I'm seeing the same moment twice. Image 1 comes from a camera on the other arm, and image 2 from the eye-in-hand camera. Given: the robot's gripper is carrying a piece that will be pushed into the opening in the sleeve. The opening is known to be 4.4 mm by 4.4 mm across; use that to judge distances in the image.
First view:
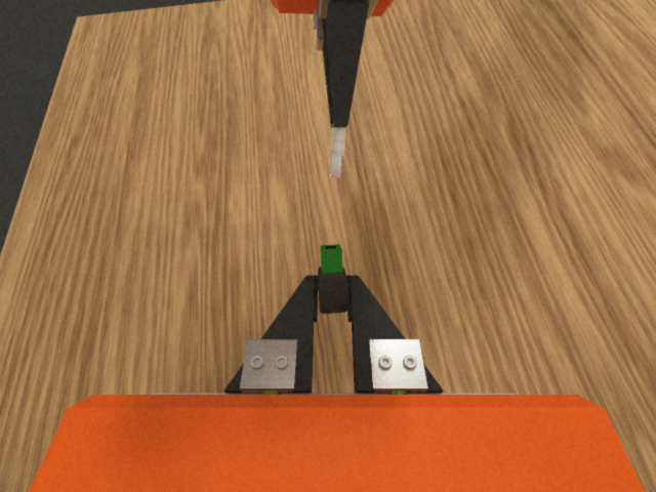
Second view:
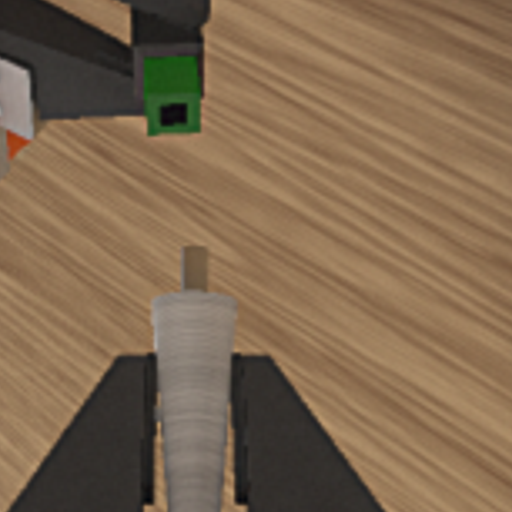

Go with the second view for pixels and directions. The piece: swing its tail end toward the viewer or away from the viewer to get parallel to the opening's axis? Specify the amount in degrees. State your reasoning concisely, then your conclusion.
If it were straight, the piece would be seen about 48° from end-on
It's seen about 53° from end-on
Its tail end leans 53 - 48 = 5° away from the viewer, so its tip points toward the viewer
Final answer: 5° toward
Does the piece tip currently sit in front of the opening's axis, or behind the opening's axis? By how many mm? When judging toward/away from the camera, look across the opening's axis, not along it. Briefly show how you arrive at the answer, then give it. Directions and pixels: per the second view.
The second view: tip at (194, 254), opening at (173, 114)
The first view: tip at (335, 176), opening at (330, 247)
Let g be the gap along the axis, d the offset away from the second view's camera, and s the offset to the right in the second view
s ≈ 0.7 mm
In the second view it looks 19.5 mm out along the axis: 0.64 g + 0.76 d = 19.5
In the first view it looks 26.4 mm out along the axis: 0.97 g + 0.03 d + 0.25 s = 26.4
Solving: g = 26.9 mm, d = 3.0 mm
Final answer: 3.0 mm behind
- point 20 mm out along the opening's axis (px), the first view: (329, 196)
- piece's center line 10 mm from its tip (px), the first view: (337, 149)
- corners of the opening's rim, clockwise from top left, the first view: (325, 246), (335, 245), (336, 248), (325, 248)
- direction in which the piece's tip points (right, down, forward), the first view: [-0.07, 0.94, 0.32]
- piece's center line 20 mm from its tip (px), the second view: (194, 380)
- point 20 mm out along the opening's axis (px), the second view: (183, 206)
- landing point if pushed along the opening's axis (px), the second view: (179, 127)
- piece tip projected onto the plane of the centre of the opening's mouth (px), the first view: (337, 246)
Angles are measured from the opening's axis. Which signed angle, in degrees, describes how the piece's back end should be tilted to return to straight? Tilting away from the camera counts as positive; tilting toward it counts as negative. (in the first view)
+5°
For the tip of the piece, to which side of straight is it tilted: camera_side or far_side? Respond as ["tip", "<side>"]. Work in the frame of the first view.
["tip", "far_side"]
